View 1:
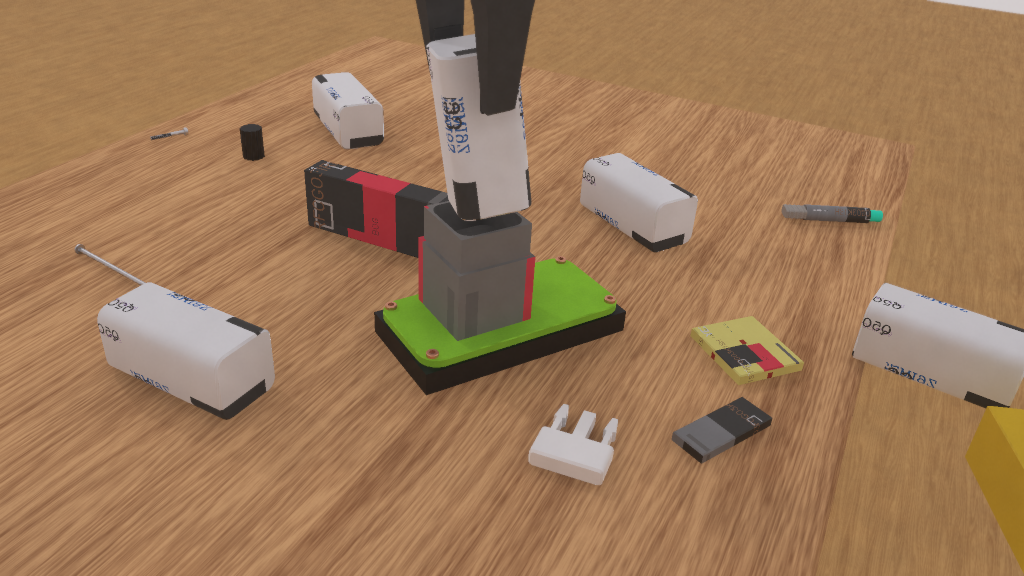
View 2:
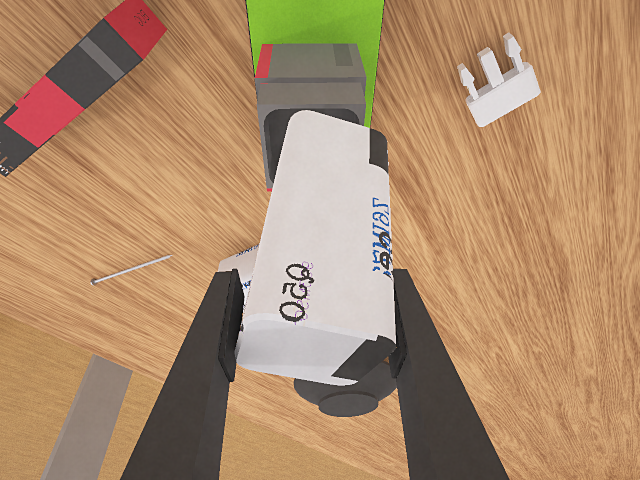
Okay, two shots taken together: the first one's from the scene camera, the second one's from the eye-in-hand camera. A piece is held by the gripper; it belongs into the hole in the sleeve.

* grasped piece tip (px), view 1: (489, 202)
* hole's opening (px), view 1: (477, 214)
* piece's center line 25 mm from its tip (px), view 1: (483, 151)
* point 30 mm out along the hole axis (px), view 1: (479, 155)
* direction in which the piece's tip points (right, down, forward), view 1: [0.10, 0.87, 0.49]
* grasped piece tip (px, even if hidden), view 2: (329, 158)
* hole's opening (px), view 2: (312, 151)
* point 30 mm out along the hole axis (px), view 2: (313, 202)
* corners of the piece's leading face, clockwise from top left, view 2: (295, 106), (389, 135), (356, 199), (277, 178)
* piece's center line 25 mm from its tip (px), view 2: (324, 209)
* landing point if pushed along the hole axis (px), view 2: (328, 145)
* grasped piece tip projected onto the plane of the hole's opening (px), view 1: (488, 219)

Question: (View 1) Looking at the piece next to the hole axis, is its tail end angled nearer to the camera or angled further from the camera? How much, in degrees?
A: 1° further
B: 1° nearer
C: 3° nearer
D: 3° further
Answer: D

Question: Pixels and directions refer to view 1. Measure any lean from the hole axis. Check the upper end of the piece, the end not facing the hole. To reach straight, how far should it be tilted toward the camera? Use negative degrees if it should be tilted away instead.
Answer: 3°

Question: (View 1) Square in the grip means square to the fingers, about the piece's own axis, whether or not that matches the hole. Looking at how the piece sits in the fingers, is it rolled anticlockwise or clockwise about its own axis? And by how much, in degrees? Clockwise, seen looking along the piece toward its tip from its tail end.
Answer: 15° clockwise

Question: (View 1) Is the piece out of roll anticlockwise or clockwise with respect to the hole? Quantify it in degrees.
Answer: 15° clockwise

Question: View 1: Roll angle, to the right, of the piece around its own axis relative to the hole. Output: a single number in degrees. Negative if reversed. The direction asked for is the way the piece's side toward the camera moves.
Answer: -15

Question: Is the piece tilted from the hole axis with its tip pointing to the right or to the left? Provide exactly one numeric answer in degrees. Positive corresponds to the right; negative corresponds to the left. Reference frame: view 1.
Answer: 9

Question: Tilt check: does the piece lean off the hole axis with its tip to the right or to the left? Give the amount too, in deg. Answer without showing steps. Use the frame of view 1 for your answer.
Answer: 9° right

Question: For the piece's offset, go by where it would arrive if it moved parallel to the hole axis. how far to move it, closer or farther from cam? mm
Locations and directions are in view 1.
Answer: farther, 4 mm
